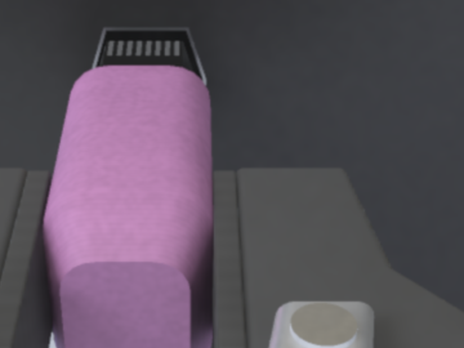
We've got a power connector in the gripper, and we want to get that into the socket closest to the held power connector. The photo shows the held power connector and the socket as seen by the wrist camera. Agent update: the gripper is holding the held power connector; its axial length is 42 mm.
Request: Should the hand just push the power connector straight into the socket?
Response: Yes. It's lined up and straight, so push it straight in.
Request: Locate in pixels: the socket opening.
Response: [147, 91]
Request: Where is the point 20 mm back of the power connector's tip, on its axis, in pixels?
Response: [138, 191]
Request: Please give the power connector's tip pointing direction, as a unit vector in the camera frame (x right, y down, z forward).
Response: [0.00, -0.56, 0.83]
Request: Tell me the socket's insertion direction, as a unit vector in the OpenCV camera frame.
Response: [0.00, -0.56, 0.83]
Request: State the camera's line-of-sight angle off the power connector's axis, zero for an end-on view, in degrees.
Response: 28°
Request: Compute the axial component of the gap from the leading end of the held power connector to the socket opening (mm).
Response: 1.8 mm
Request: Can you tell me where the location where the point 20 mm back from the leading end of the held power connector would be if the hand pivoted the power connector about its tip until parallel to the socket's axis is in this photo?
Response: [137, 190]
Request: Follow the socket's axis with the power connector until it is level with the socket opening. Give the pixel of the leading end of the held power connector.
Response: [146, 90]
